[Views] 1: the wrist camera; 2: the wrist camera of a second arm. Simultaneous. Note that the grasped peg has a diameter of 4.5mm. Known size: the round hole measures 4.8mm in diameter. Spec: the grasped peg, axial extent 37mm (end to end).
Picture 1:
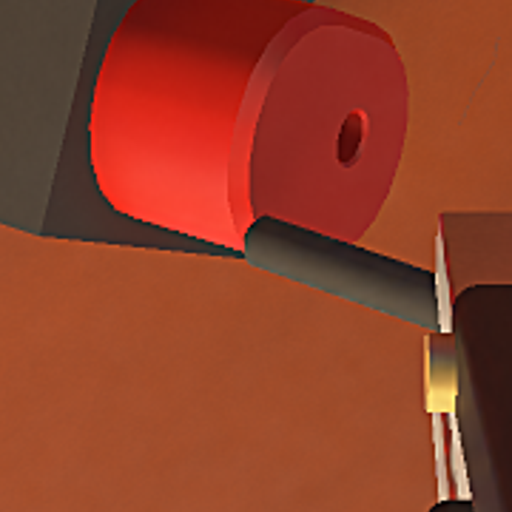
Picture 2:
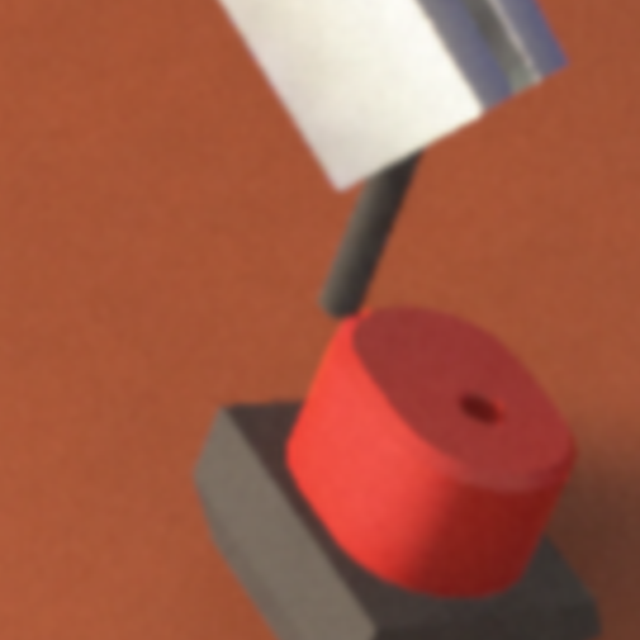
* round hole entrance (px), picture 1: (352, 138)
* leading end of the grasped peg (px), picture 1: (252, 237)
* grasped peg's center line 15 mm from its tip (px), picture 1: (401, 290)
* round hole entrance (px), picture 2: (482, 407)
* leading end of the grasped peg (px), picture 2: (337, 311)
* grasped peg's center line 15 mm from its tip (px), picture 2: (381, 198)
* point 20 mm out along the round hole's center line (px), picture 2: (550, 256)
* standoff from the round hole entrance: 1.3 mm
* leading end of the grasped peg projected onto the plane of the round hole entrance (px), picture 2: (333, 320)
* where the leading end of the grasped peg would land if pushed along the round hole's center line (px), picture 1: (240, 234)
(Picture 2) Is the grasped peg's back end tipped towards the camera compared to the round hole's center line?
yes
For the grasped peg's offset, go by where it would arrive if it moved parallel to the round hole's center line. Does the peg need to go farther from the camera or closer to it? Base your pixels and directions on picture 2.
Closer to the camera, by 4.3 mm.
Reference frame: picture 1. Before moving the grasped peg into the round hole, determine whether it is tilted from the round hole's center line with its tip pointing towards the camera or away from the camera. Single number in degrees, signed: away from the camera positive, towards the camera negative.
-0.9
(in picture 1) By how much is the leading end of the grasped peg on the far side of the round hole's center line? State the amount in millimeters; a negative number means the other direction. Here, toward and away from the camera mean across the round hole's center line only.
-14.8
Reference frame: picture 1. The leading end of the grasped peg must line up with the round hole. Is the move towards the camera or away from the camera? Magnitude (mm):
away, 14.8 mm
